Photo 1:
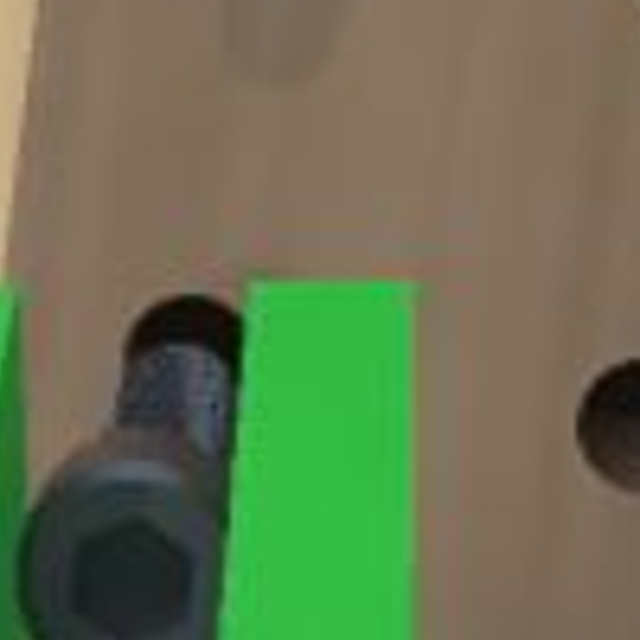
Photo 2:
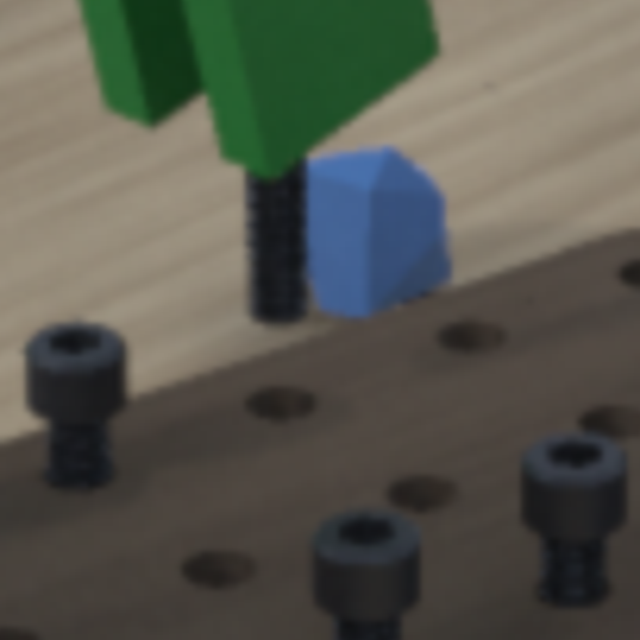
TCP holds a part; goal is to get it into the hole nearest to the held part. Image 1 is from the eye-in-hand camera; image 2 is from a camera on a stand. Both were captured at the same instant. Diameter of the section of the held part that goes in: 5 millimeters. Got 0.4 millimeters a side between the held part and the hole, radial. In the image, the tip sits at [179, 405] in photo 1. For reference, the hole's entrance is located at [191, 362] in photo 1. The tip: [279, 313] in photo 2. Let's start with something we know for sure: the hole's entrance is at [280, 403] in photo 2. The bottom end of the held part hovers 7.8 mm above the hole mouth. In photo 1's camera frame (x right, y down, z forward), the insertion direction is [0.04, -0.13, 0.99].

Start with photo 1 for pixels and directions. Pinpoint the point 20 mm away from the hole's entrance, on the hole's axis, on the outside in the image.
[159, 481]
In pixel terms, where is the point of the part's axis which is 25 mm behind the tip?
[132, 579]
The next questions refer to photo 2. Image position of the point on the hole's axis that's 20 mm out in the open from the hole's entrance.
[276, 169]
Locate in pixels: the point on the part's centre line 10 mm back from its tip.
[276, 195]
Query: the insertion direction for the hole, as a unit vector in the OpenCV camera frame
[-0.02, 0.92, 0.40]
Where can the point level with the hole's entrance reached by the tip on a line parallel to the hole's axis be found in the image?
[280, 403]
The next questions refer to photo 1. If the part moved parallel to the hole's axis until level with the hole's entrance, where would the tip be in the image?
[191, 362]
